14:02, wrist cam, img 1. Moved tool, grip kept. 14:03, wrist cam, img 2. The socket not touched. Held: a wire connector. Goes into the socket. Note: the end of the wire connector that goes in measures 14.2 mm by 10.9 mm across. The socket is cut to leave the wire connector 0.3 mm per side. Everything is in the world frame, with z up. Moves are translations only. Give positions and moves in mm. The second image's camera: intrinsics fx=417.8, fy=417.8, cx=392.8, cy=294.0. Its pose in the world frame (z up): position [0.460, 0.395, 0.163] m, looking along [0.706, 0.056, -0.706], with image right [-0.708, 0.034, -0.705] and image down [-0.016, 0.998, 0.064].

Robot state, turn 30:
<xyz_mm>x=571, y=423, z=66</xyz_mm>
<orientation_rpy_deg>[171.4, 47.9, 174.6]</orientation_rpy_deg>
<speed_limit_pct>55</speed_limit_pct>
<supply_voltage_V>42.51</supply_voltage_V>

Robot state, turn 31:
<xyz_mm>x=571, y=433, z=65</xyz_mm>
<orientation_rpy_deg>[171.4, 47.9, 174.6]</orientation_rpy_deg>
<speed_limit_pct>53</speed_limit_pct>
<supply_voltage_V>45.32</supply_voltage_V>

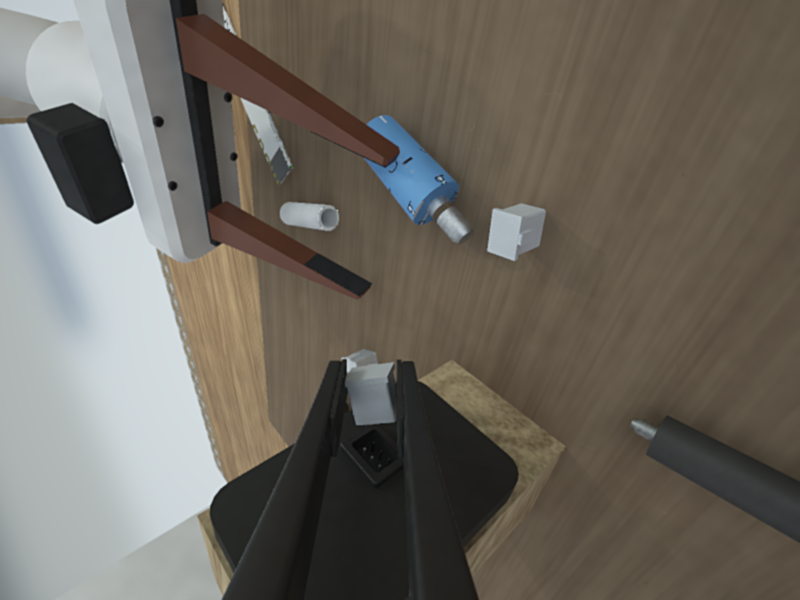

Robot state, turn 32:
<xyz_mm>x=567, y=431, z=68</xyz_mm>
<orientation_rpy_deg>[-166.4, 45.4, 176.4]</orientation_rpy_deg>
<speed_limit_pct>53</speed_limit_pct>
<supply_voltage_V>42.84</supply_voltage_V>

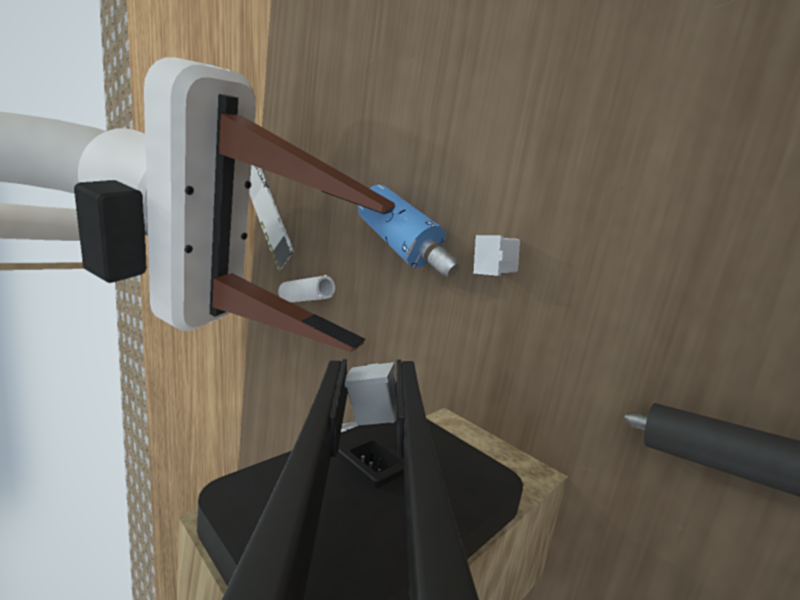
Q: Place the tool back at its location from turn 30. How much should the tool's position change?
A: x=4, y=-8, z=-2
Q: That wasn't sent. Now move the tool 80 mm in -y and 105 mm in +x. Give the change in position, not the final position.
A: x=105, y=-80, z=0
